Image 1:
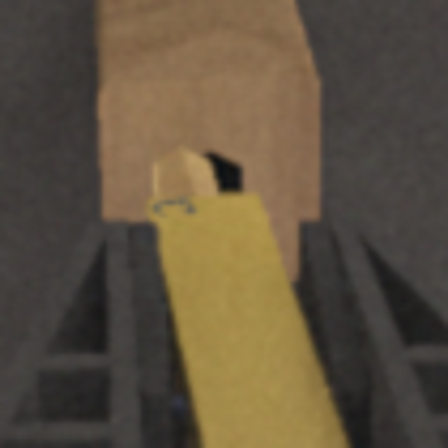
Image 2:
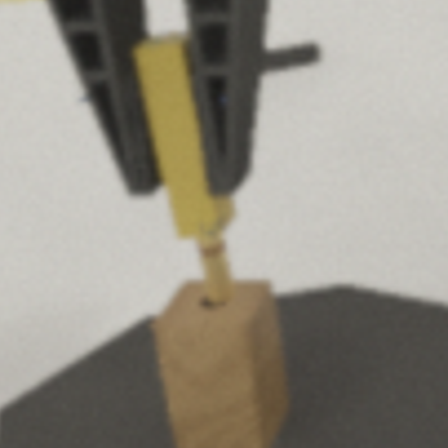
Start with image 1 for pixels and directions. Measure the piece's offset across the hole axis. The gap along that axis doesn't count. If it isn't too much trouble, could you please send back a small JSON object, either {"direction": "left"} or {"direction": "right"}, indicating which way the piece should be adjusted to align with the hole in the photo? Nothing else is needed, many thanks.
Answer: {"direction": "right"}
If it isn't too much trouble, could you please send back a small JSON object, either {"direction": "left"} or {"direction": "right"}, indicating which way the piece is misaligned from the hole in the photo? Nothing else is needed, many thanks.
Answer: {"direction": "left"}
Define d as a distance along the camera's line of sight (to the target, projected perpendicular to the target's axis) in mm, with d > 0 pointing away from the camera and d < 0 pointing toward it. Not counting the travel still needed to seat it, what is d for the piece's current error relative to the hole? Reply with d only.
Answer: -2.2
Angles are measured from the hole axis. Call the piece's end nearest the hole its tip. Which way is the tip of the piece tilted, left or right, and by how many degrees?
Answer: Left, 4 degrees
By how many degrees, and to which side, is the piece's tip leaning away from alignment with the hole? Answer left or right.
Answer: 4 degrees, left
